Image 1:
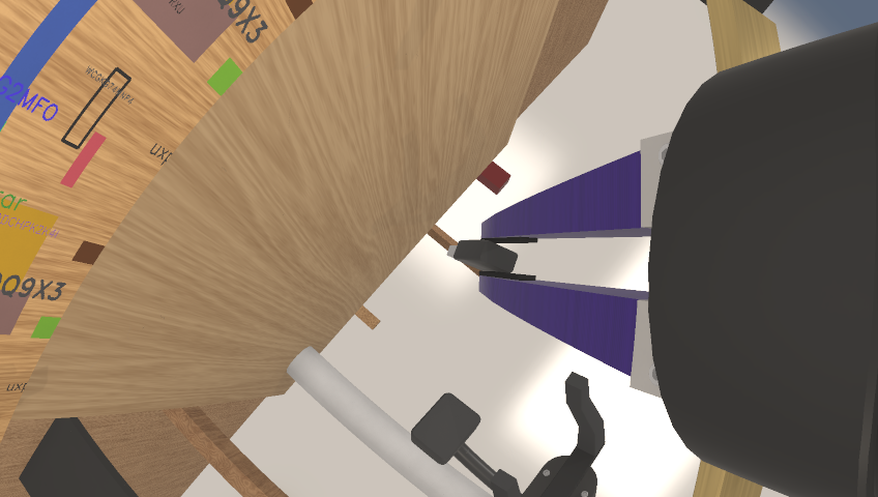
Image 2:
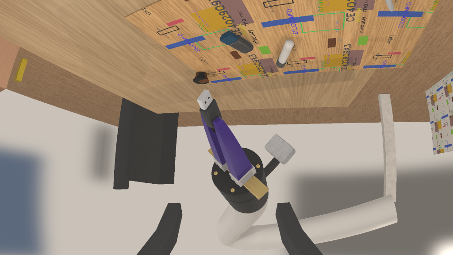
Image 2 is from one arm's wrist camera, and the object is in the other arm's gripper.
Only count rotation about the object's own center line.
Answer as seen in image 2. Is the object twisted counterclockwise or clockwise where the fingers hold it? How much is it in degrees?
19° counterclockwise

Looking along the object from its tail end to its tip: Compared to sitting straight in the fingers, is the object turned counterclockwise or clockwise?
clockwise

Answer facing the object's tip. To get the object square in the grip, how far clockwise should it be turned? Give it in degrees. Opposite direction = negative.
19
